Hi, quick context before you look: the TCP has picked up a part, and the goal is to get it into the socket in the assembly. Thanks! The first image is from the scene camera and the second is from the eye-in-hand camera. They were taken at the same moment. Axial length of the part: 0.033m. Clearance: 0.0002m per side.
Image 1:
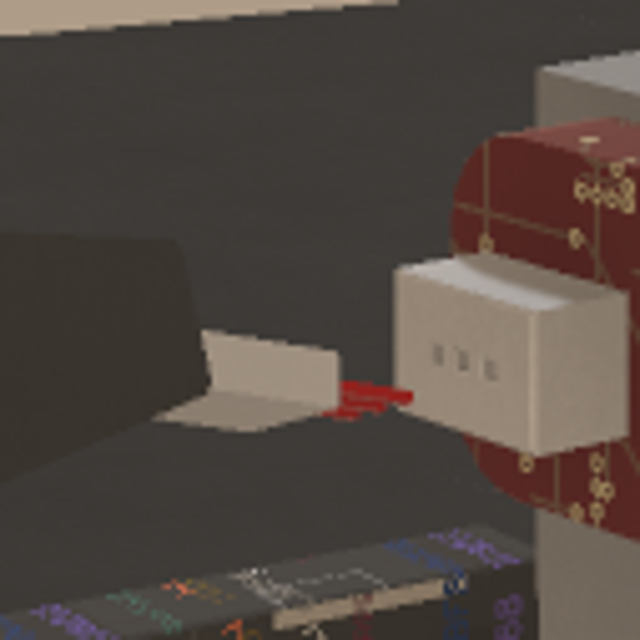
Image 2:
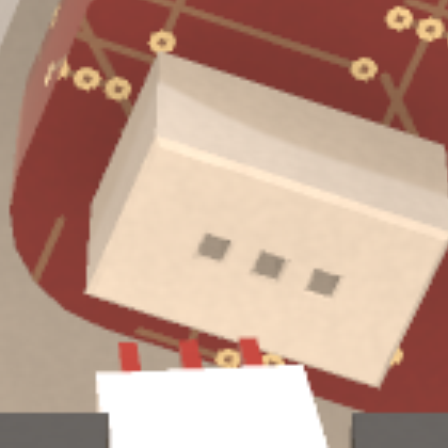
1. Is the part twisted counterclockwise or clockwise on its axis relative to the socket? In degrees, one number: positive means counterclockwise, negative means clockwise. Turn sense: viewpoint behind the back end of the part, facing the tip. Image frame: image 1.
21.2
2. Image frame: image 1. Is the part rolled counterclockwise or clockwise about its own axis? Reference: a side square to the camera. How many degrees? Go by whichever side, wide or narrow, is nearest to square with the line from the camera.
counterclockwise, 15.0°
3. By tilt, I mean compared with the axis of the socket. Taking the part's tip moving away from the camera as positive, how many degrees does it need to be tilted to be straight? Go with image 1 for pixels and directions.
-4.4°
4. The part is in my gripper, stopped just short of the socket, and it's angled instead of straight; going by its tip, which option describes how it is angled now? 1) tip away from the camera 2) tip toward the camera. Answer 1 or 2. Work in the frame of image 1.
1
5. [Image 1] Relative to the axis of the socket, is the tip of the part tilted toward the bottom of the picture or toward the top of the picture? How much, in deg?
down, 16.0°
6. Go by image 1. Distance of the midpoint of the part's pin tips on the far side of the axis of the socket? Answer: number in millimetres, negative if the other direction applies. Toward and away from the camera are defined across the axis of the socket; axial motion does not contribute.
4.7
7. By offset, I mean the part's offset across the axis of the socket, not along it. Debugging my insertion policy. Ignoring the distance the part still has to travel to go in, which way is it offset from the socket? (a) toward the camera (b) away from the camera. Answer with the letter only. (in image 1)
b
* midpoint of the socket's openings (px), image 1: (462, 362)
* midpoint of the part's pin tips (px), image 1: (382, 406)
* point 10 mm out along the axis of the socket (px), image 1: (363, 382)
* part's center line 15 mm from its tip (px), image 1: (236, 383)
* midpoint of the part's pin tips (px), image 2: (187, 348)
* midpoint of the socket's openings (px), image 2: (269, 268)
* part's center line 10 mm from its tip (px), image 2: (201, 414)
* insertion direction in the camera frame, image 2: [0.00, -0.38, 0.92]
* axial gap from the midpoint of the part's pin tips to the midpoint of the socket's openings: 5.3 mm
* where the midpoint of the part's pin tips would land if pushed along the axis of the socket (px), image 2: (188, 294)
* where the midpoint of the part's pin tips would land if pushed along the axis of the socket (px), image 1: (434, 394)
